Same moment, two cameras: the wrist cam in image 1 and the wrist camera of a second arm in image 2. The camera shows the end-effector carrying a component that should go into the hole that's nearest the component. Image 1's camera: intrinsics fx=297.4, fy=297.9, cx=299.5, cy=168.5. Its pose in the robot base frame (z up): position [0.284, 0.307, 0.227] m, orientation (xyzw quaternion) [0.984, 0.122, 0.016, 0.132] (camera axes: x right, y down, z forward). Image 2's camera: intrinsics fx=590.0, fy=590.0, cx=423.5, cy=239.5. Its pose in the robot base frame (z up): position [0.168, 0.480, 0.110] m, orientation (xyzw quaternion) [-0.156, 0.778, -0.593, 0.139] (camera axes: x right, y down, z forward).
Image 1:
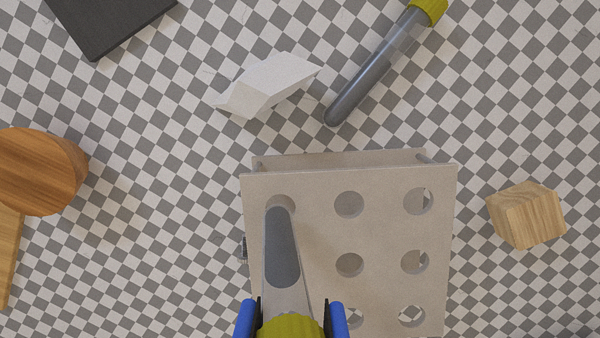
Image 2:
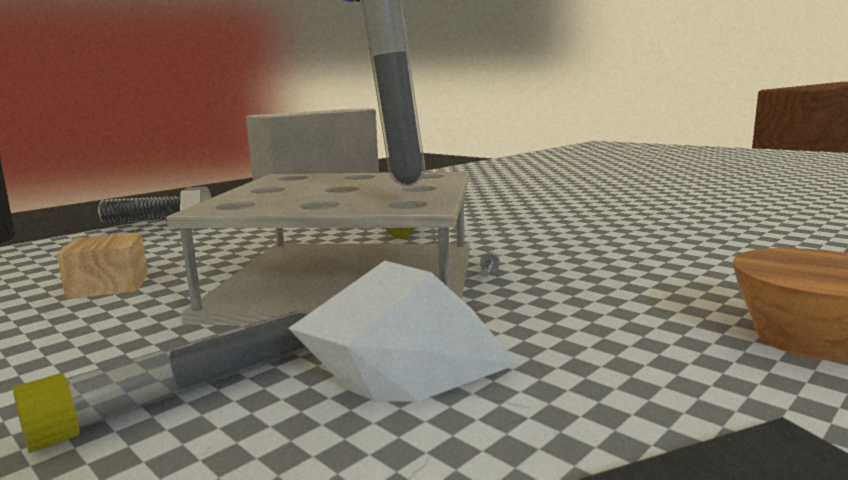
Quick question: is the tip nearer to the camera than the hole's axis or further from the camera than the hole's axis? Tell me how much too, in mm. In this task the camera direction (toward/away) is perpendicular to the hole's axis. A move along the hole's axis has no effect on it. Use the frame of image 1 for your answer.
0.9 mm nearer
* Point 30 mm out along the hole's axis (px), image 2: (404,141)
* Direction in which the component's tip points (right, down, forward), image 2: [0.14, 0.96, 0.23]
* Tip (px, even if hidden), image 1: (276,212)
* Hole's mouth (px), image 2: (407,204)
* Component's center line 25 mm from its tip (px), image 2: (401,131)
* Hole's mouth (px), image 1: (280,208)
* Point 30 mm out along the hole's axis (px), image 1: (277,230)
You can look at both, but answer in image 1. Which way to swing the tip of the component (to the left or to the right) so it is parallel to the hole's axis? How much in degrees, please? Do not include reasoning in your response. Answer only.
6° right
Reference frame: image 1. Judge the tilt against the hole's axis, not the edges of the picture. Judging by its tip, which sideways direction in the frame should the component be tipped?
Right
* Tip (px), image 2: (409,185)
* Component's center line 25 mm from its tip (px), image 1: (278,232)
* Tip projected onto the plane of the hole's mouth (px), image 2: (410,205)
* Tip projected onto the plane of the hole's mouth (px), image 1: (278,206)
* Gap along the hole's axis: 9.4 mm
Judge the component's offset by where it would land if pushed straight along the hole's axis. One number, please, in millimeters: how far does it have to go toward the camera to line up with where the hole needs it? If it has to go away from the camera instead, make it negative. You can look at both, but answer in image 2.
-1.5 mm
